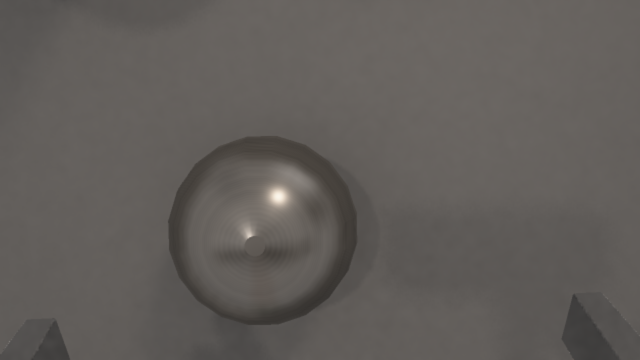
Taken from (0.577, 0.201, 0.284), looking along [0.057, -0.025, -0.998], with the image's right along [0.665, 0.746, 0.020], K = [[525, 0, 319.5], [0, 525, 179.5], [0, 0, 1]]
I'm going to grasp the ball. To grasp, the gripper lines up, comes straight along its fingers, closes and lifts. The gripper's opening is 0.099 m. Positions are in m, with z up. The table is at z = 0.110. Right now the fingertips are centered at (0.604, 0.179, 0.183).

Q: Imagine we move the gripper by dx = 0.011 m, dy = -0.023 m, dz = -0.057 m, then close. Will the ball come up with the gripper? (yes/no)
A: no

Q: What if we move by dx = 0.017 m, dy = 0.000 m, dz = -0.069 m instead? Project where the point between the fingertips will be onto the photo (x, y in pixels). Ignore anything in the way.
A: (348, 295)

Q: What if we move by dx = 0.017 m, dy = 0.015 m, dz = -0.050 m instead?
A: (393, 279)

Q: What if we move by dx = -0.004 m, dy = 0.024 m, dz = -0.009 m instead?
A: (387, 225)

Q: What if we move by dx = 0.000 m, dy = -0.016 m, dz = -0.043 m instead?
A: (272, 313)

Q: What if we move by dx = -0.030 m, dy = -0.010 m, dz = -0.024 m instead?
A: (200, 229)

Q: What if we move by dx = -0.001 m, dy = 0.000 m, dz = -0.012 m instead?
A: (313, 307)
